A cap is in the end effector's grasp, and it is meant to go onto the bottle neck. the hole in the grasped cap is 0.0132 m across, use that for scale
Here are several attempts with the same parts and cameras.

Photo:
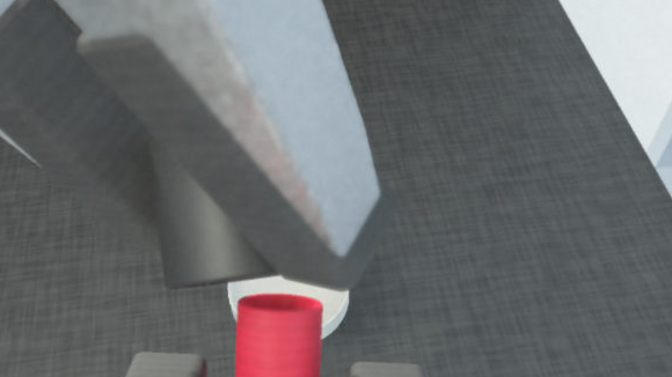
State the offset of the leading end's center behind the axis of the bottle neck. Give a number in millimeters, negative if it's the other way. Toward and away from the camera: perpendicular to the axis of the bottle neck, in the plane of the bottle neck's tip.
-10.8

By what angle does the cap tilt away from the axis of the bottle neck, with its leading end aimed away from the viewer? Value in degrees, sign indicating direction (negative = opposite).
-12

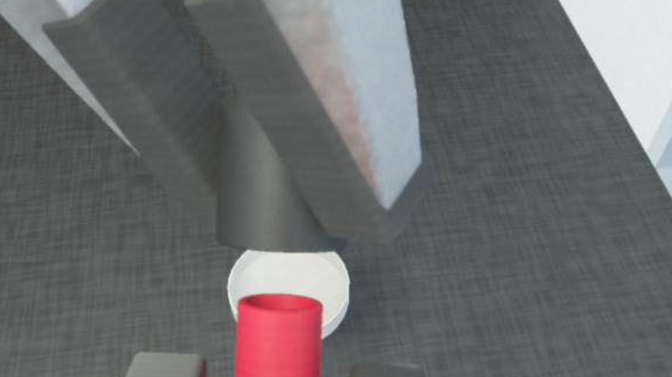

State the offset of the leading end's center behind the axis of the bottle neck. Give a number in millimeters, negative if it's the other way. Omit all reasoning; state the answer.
0.0

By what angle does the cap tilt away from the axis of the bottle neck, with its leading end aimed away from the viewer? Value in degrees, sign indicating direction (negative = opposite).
0

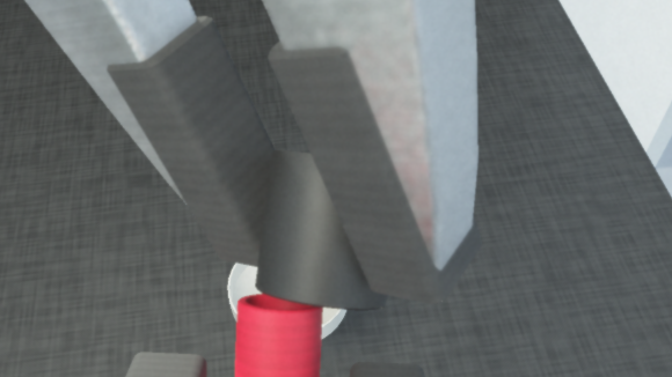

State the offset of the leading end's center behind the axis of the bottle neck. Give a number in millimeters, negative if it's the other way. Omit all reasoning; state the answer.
-0.2

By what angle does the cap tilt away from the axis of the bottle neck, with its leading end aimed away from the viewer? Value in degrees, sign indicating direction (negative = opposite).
-3

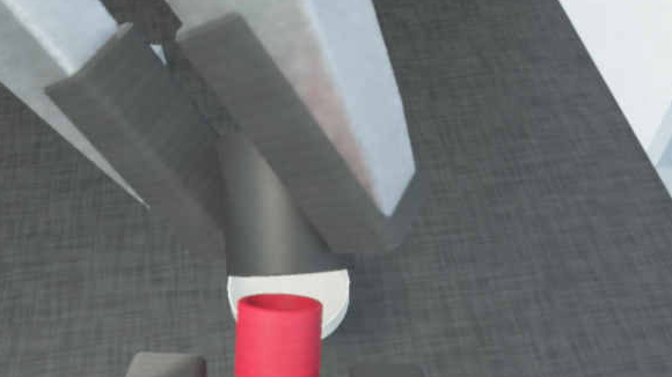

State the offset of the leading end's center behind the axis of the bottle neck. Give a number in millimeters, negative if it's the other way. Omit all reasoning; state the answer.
1.6

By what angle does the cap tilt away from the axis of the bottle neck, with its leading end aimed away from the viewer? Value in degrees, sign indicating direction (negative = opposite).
-6

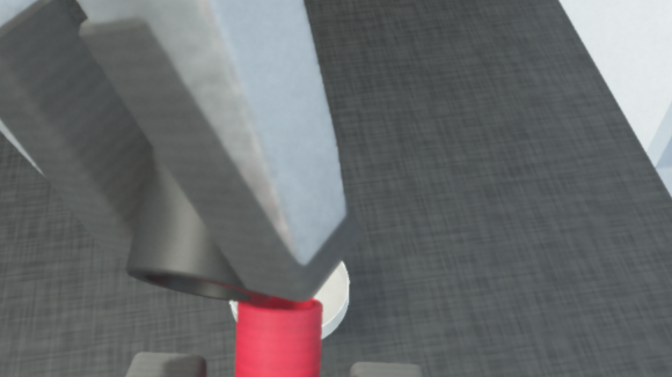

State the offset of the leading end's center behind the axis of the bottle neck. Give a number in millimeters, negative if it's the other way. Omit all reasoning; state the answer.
-8.3

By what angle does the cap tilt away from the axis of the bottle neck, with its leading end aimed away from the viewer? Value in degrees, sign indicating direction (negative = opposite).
-19

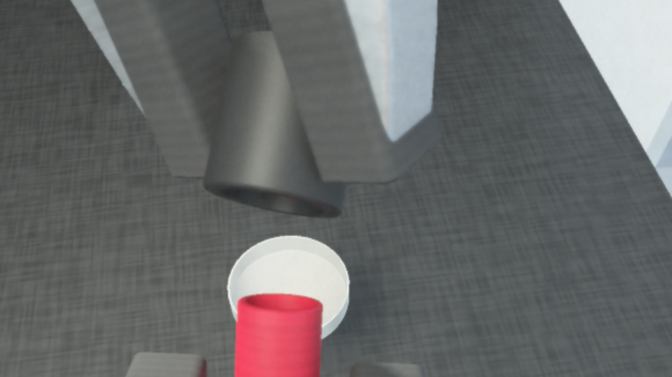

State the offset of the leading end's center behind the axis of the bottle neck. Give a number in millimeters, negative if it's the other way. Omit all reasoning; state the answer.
-4.6

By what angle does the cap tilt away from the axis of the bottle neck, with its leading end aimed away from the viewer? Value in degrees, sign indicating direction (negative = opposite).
-13

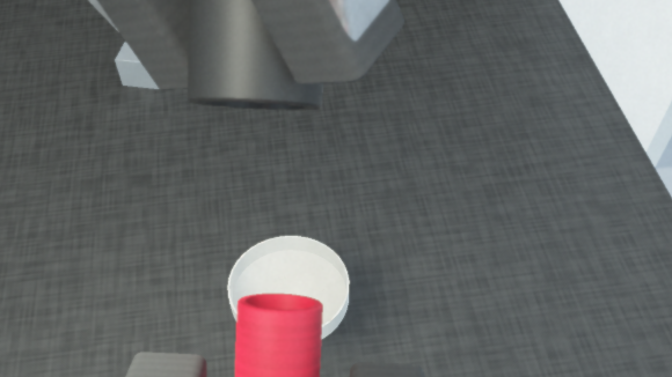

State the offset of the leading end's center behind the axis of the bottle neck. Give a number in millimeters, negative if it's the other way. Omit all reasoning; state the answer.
2.6

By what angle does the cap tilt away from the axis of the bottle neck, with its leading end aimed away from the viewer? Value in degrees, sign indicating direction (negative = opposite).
0
